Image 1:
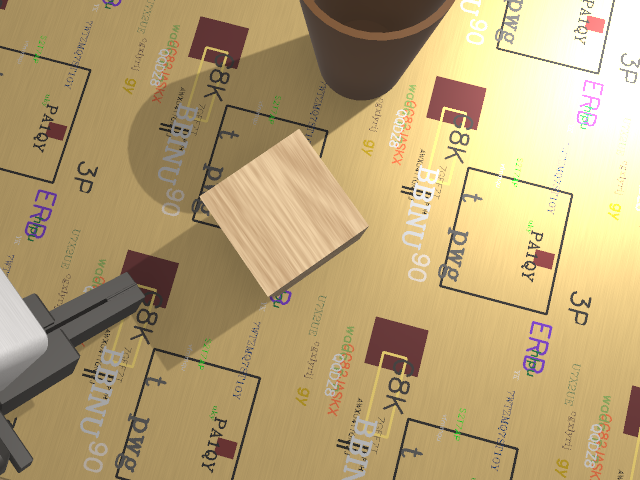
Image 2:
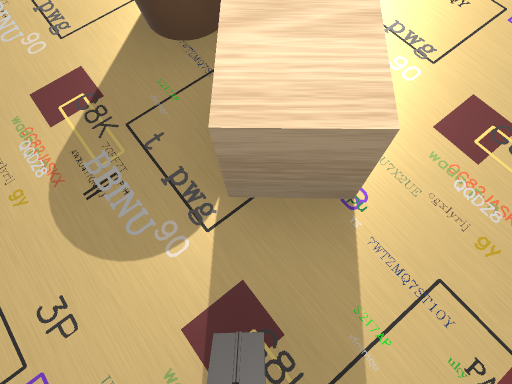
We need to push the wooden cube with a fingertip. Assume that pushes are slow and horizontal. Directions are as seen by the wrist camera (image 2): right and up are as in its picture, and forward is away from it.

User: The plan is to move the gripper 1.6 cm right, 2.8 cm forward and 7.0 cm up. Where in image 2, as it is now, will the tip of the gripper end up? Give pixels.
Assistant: (279, 167)

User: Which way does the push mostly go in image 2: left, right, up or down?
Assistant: up

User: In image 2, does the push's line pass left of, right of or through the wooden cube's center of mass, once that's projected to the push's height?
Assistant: Through it

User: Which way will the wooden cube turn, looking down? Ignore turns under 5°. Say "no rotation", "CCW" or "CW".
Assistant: no rotation
